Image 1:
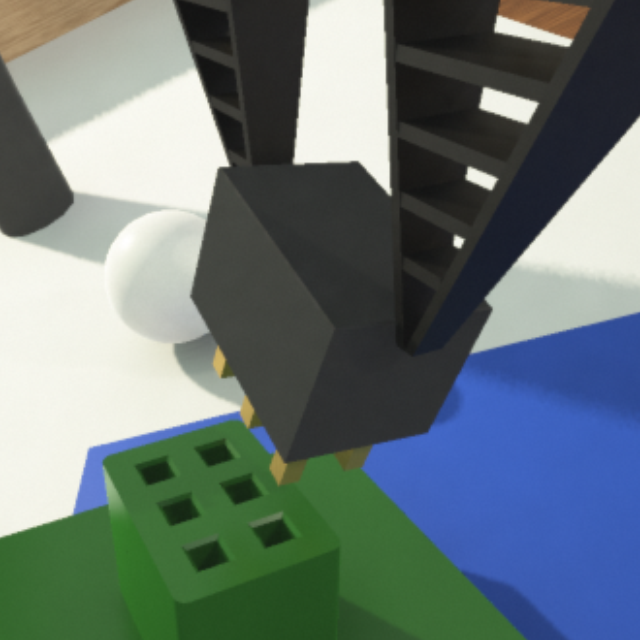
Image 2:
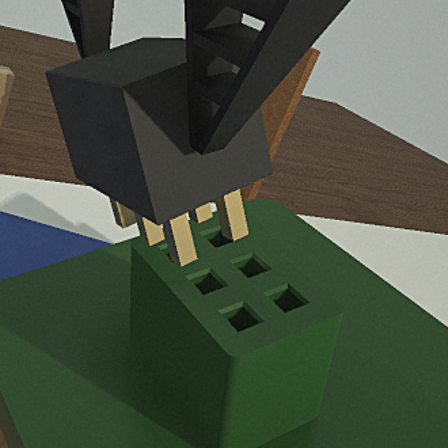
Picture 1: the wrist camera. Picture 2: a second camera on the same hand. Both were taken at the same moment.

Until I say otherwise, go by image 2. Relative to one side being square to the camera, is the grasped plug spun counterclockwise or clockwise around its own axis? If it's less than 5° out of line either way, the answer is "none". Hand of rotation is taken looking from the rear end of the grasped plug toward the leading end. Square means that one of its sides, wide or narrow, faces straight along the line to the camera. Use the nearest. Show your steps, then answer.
Across its leading end, its midline runs from [145, 243] to [207, 214]
Square to the camera, that would run from [141, 236] to [214, 220]
So it's rolled about 26° counterclockwise
Final answer: Counterclockwise
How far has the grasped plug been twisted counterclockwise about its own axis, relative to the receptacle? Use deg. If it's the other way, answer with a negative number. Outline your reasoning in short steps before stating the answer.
Across its leading end, its midline runs from [145, 243] to [207, 214]
Matched to the receptacle, that would run from [145, 243] to [207, 214]
So it's rolled about 0°
Final answer: 0
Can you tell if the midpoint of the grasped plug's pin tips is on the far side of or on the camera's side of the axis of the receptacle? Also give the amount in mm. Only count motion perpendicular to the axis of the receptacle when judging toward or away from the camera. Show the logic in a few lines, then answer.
Image 2: leading end at [177, 228], receptacle at [228, 272]
Image 1: leading end at [284, 413], receptacle at [213, 498]
Let g be the gap along the axis, d the offset away from image 2's camera, and s the offset to the right in image 2
s ≈ -11.8 mm
In image 2 it looks 7.3 mm out along the axis: 0.76 g + 0.64 d + 0.03 s = 7.3
In image 1 it looks 13.3 mm out along the axis: 0.77 g - 0.61 d + 0.19 s = 13.3
Solving: g = 15.3 mm, d = -6.2 mm
Final answer: Camera's side, 6.2 mm
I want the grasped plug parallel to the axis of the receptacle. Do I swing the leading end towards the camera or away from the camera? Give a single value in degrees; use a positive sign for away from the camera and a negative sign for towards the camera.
9
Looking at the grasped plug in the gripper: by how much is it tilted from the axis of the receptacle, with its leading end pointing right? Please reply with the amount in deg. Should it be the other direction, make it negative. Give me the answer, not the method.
16
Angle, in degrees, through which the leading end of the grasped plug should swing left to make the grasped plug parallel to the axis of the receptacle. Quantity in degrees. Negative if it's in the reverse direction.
16
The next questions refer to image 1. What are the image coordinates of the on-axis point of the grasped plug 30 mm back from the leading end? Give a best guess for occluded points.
[333, 274]
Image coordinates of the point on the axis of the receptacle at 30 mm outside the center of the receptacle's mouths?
[203, 350]
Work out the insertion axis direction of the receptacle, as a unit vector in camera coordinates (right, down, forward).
[0.04, 0.87, 0.50]
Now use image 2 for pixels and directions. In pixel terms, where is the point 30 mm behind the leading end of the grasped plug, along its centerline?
[144, 93]
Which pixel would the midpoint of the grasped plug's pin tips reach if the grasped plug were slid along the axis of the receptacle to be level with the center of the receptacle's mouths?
[173, 283]
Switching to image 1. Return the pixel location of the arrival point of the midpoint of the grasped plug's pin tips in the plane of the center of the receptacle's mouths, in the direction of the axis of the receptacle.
[285, 484]
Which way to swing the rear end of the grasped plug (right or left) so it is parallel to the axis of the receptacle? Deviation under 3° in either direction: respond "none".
Left
